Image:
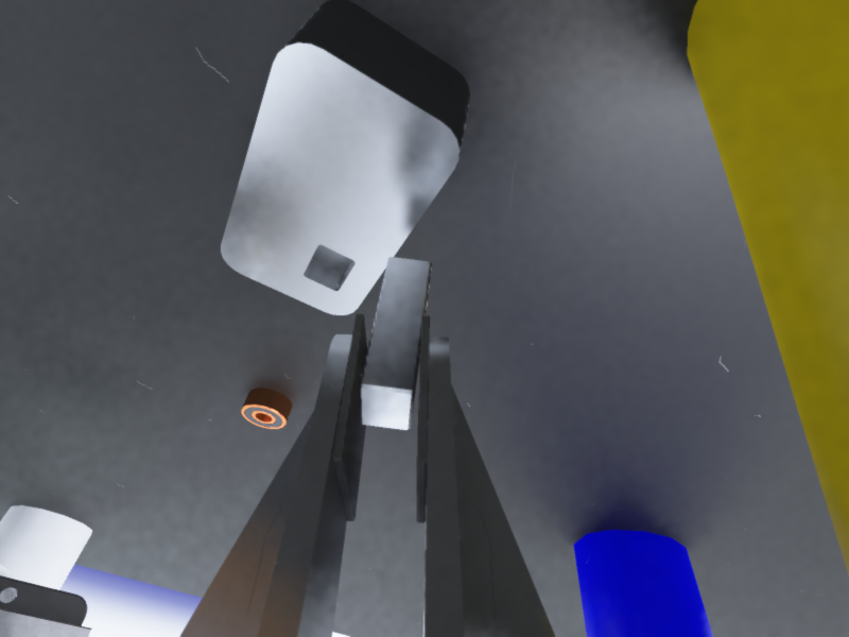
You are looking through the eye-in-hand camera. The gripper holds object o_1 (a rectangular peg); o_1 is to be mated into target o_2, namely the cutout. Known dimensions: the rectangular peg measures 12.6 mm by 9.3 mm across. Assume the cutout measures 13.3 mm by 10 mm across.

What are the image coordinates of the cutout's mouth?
[328, 269]

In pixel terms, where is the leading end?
[408, 279]

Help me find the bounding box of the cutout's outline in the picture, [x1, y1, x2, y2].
[302, 243, 356, 292]

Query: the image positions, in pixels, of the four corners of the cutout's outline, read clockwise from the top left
[319, 243], [356, 261], [337, 292], [302, 275]

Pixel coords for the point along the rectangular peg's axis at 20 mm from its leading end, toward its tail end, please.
[396, 349]

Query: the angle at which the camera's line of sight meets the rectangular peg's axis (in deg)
42.9

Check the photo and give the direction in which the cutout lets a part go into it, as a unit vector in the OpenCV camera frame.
[0.15, -0.74, 0.65]

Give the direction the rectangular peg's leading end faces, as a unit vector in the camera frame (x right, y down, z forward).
[0.10, -0.73, 0.68]

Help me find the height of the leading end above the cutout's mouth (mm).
11.0

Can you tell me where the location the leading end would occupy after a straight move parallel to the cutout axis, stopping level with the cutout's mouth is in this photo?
[416, 247]

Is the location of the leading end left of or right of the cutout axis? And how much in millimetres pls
18.5 mm right

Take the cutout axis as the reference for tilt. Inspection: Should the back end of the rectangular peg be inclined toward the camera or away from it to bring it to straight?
The back end should be inclined 2.5° away from the camera.

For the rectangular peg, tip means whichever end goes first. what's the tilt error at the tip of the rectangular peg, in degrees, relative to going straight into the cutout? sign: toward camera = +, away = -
-2.5°

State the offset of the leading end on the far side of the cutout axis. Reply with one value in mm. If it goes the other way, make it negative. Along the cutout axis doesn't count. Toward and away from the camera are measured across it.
-16.6

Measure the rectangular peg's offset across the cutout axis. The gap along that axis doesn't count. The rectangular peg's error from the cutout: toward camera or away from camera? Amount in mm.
Toward camera, 16.6 mm.

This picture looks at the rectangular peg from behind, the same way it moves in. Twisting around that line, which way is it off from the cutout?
Counterclockwise.

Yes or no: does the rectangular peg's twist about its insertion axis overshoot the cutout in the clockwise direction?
No

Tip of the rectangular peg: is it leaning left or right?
Left.
